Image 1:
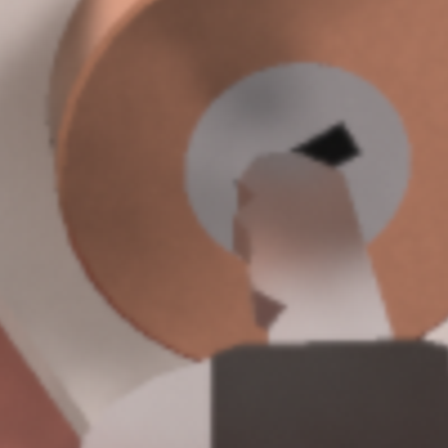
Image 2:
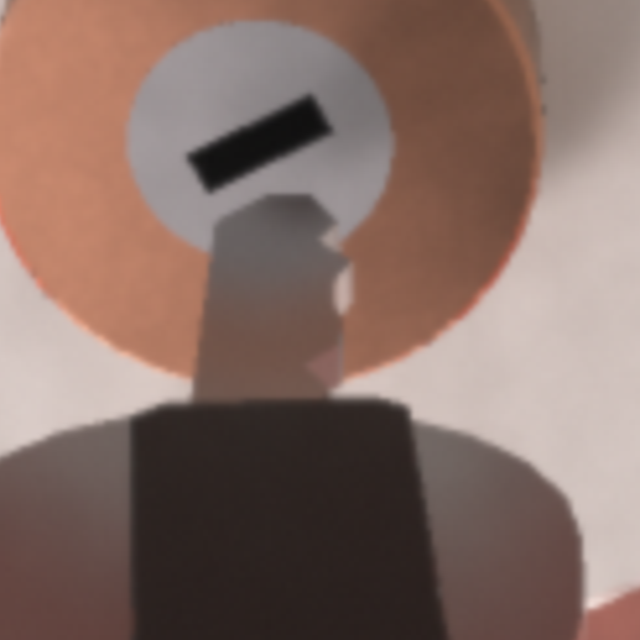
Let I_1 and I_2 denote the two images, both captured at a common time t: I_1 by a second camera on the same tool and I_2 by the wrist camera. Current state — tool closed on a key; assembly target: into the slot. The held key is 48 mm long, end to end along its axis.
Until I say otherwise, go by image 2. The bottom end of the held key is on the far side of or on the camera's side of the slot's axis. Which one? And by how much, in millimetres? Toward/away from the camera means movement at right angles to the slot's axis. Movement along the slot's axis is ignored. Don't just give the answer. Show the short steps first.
Image 2: tip at [290, 213], slot at [259, 143]
Image 1: tip at [276, 169], slot at [297, 167]
Let g be the gap along the axis, d the offset away from image 2's camera, and s the offset to the right in image 2
s ≈ 1.8 mm
In image 2 it looks 3.0 mm out along the axis: 0.42 g + 0.91 d - 0.01 s = 3.0
In image 1 it looks -0.2 mm out along the axis: 0.44 g - 0.84 d - 0.31 s = -0.2
Solving: g = 3.8 mm, d = 1.6 mm
Answer: far side, 1.6 mm
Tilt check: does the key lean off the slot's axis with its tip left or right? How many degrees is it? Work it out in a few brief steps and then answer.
Tip at [290, 213]
10 mm back along its center line: [280, 308]
If it were straight, that would be at [279, 311]
The difference has a component of 0.7 px right
At about 22.56 px/mm, that's 0.7 / 22.56 = 0.0 mm
Its back end leans asin(0.0 / 10) = 0° that way
Answer: 0°
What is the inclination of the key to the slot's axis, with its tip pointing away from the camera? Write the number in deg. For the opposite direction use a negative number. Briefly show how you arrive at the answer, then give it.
If it were straight, the key would be seen about 26° from end-on
It's seen about 25° from end-on
Its back end leans 26 - 25 = 1° towards the camera, so its tip points away from the camera
Answer: 1
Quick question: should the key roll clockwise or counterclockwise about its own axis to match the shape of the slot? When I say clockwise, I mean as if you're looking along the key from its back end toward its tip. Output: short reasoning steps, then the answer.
Across its tip, its midline runs from [268, 213] to [311, 213]
Matched to the slot, that would run from [271, 222] to [308, 204]
So it's rolled about 28° clockwise
Answer: counterclockwise
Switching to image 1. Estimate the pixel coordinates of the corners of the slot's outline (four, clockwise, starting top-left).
[233, 181], [342, 120], [362, 153], [254, 213]
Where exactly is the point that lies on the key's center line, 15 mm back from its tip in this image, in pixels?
[309, 299]
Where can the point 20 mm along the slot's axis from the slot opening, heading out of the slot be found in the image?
[346, 335]
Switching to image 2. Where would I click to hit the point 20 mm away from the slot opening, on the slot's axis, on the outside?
[234, 338]
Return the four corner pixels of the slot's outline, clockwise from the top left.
[183, 154], [311, 91], [335, 132], [207, 194]
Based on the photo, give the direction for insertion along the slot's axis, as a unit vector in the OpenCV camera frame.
[0.08, -0.42, 0.90]
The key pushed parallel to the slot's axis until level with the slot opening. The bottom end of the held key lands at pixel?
[293, 178]
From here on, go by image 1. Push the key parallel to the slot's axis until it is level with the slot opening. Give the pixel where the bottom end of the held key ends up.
[268, 140]
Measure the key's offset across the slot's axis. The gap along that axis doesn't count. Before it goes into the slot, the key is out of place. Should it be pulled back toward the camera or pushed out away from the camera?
Pushed out
